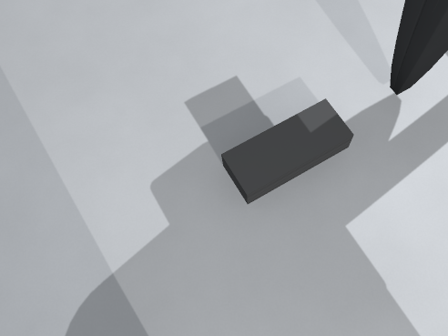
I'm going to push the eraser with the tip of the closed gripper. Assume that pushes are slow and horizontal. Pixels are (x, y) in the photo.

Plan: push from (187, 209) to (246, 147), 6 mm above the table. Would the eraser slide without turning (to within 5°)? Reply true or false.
false
